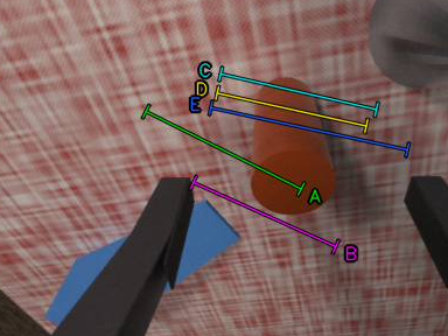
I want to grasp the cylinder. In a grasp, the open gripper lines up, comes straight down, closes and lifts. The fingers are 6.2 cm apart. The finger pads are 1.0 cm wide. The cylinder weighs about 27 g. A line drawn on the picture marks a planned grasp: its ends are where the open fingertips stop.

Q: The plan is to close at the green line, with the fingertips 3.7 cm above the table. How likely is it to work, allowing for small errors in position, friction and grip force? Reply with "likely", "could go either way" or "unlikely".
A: unlikely
